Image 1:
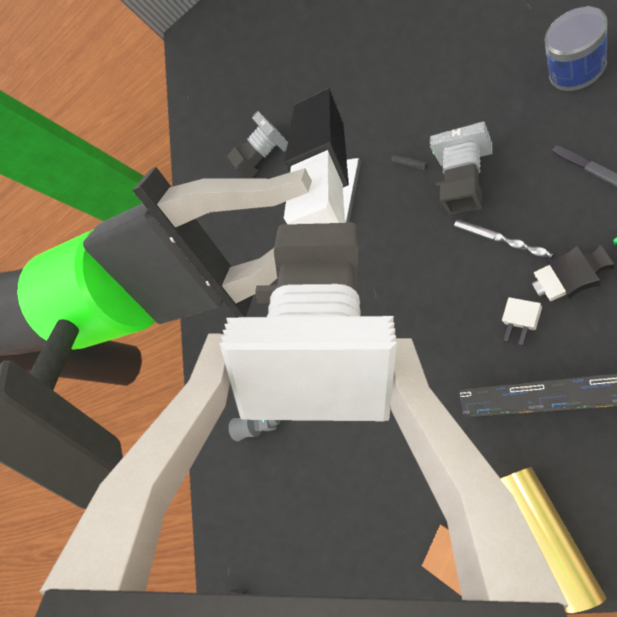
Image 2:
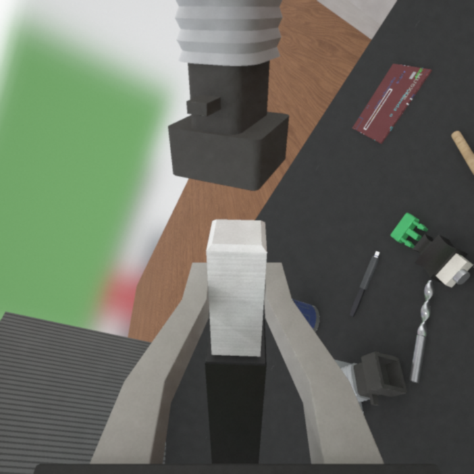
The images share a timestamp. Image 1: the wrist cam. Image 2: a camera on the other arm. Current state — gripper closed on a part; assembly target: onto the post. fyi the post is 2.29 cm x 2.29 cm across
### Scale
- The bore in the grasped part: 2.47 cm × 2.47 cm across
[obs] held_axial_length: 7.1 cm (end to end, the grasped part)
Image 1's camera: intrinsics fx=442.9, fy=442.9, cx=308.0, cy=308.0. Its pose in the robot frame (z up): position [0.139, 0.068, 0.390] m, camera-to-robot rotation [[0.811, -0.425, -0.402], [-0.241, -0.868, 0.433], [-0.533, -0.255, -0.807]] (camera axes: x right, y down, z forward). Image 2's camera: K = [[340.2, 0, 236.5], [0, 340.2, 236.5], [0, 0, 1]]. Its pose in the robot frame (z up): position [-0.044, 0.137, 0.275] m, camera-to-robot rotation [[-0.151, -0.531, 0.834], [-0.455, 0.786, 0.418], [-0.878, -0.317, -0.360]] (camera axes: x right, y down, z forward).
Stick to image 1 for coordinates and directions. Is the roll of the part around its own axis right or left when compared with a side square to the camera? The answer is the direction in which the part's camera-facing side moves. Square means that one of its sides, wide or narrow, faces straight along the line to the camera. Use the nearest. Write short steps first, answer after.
Across its leading end, its midline runs from (281, 256) to (356, 255)
Square to the camera, that would run from (281, 253) to (356, 258)
So it's rolled about 6° left
Final answer: left
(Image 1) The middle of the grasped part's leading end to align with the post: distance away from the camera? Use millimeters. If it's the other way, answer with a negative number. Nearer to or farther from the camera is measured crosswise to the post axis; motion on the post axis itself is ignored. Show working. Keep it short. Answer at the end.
Image 1: leading end at (318, 255), post at (315, 230)
Image 2: leading end at (231, 166), post at (237, 231)
Let g be the gap along the axis, d the offset away from image 1's camera, and s the offset to the right in image 1
s ≈ 1.7 mm
In image 1 it looks 10.6 mm out along the axis: 0.52 g + 0.86 d - 0.01 s = 10.6
In image 2 it looks 24.1 mm out along the axis: 0.85 g - 0.24 d + 0.46 s = 24.1
Solving: g = 26.4 mm, d = -3.6 mm
Final answer: +3.6
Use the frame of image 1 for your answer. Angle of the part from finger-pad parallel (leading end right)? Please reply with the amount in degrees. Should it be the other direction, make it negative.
+2
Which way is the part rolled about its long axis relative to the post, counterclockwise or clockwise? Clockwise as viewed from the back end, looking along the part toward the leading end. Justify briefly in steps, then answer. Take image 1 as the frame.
Across its leading end, its midline runs from (281, 256) to (356, 255)
Matched to the post, that would run from (285, 267) to (354, 243)
So it's rolled about 21° clockwise
Final answer: clockwise
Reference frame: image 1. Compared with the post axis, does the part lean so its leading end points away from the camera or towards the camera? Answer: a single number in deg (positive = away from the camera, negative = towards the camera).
-1
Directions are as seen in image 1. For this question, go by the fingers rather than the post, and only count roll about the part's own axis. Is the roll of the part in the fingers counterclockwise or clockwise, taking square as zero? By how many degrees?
counterclockwise, 4 deg
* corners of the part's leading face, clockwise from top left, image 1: (277, 224), (357, 221), (356, 284), (285, 285)
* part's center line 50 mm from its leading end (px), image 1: (313, 338)
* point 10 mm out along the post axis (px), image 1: (315, 242)
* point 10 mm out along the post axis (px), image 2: (237, 209)
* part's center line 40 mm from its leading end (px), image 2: (231, 41)
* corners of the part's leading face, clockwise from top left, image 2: (170, 175), (212, 146), (287, 158), (257, 192)
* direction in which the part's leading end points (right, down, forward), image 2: [-0.01, 0.83, 0.56]
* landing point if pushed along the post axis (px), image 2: (232, 227)
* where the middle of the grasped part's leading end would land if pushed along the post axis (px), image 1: (319, 224)
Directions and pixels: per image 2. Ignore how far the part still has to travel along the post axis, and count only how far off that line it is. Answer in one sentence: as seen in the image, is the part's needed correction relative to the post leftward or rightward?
Its needed correction is rightward.
